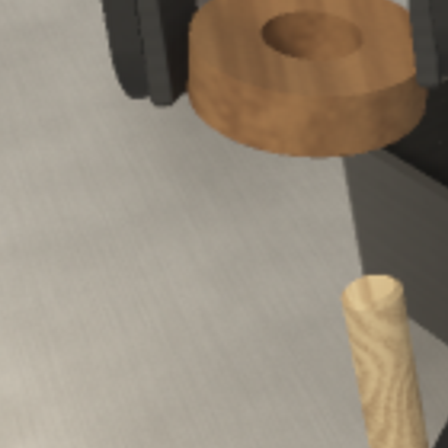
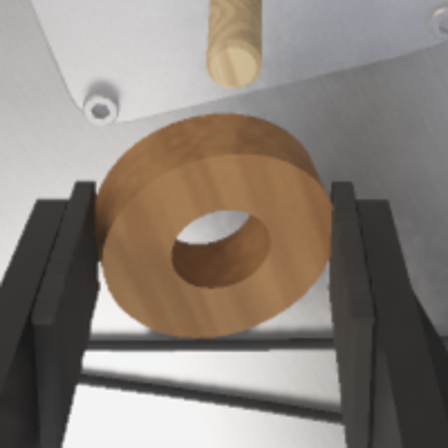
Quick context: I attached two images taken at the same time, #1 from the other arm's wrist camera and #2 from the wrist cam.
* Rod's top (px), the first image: [371, 287]
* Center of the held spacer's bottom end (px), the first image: [308, 95]
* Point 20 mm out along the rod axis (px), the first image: [344, 139]
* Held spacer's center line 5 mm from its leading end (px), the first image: [311, 56]
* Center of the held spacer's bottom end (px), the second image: [206, 205]
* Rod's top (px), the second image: [233, 67]
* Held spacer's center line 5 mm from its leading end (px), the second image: [216, 234]
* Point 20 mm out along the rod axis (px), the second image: [231, 155]
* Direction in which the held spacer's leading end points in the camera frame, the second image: [-0.23, -0.56, 0.80]
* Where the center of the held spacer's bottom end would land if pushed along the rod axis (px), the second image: [213, 81]
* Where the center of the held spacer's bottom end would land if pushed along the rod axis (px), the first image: [346, 299]
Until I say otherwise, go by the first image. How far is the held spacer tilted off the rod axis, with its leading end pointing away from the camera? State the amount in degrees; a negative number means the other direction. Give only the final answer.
+6
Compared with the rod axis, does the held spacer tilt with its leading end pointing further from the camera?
Yes
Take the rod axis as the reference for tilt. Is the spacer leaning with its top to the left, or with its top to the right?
Top to the right
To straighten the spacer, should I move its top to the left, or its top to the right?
Top to the left
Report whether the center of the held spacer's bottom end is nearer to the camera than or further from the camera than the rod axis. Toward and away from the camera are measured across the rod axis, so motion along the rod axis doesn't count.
Nearer
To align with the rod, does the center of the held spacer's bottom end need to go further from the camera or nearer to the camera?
Further
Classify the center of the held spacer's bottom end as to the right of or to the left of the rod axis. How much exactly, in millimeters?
Left, 3.1 mm
